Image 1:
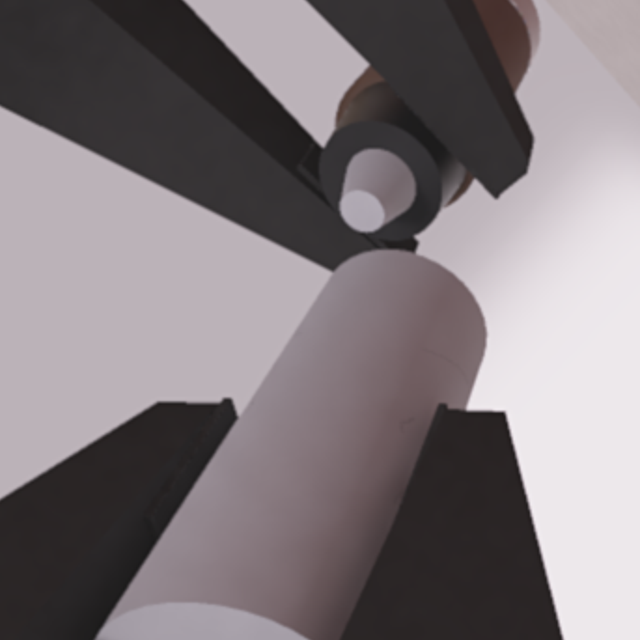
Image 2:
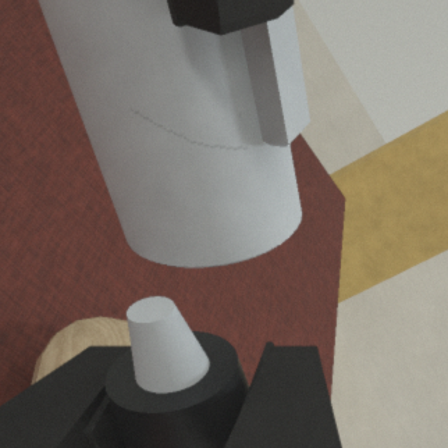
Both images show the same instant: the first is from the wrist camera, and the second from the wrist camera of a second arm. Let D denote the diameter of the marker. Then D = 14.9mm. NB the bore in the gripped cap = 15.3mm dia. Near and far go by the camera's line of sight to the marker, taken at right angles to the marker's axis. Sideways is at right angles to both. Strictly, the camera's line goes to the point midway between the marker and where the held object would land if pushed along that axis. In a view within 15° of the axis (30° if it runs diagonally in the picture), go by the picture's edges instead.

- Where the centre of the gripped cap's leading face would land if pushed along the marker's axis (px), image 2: x=223, y=250
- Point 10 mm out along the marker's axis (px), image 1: x=333, y=254

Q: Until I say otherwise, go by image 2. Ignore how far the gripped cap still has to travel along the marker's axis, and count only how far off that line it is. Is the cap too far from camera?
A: Yes

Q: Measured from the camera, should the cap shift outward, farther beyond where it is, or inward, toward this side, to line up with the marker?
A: Inward
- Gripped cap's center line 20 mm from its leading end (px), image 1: x=353, y=432
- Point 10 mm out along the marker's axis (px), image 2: x=116, y=215
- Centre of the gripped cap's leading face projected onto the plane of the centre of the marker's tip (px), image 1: x=412, y=311

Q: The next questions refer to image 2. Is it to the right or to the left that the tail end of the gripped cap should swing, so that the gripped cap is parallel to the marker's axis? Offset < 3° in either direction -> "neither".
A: neither
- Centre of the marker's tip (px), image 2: x=150, y=309
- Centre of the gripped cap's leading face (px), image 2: x=216, y=223
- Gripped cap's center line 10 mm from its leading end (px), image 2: x=191, y=129
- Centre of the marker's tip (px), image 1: x=362, y=211
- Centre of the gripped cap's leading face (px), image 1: x=405, y=325

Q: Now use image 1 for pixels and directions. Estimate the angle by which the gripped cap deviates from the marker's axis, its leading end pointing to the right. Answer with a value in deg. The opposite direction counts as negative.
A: 0
